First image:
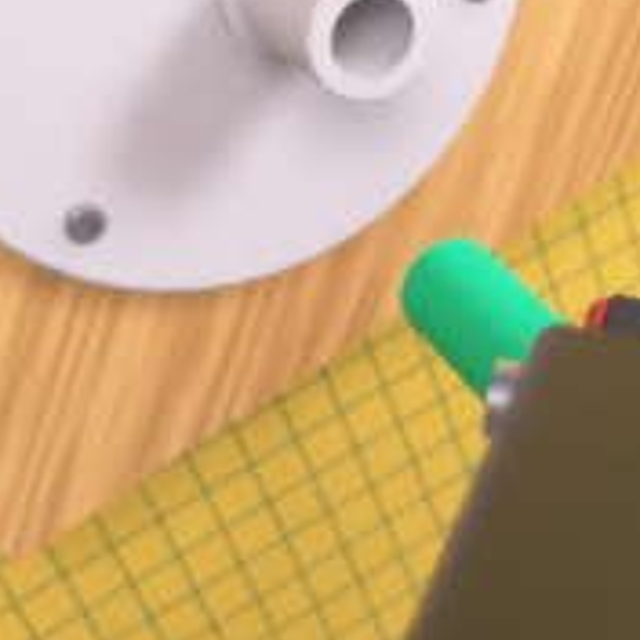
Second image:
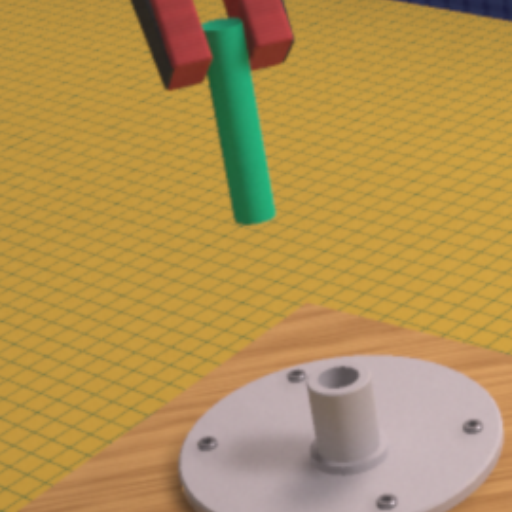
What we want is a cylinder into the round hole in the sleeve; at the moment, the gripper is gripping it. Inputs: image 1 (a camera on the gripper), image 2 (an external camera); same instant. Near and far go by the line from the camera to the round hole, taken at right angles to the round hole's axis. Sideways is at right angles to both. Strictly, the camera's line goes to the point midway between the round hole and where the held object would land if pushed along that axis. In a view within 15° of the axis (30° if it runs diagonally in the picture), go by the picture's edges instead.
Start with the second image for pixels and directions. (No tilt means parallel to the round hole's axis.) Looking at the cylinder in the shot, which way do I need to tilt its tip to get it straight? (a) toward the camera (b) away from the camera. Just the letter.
b
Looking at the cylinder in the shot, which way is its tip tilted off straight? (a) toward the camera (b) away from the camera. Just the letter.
a
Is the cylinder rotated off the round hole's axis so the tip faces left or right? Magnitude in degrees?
0°
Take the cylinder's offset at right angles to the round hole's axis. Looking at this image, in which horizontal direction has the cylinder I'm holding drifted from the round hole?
To the left.
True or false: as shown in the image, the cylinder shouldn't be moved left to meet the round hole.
True
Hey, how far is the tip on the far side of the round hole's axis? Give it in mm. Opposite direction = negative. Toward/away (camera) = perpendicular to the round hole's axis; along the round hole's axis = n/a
8.7
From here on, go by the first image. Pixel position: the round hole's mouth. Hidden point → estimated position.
[373, 35]
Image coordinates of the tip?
[449, 287]
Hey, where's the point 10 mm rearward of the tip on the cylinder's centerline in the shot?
[492, 330]
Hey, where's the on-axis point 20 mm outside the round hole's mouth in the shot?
[455, 94]
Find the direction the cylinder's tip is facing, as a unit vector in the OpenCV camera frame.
[-0.44, -0.42, 0.79]
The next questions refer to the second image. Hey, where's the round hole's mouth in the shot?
[338, 377]
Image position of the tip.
[255, 217]
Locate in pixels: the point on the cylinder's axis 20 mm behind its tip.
[241, 140]
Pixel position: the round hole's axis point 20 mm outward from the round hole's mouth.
[327, 308]
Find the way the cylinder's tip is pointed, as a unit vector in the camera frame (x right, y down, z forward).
[0.13, 0.90, 0.42]
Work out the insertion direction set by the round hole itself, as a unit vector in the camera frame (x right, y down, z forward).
[0.12, 0.86, 0.50]
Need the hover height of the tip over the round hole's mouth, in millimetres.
43.8
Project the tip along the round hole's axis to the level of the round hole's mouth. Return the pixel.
[282, 369]
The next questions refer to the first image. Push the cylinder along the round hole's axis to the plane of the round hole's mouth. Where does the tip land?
[268, 129]
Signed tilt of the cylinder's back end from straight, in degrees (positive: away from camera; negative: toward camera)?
-5°
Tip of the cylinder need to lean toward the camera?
Yes
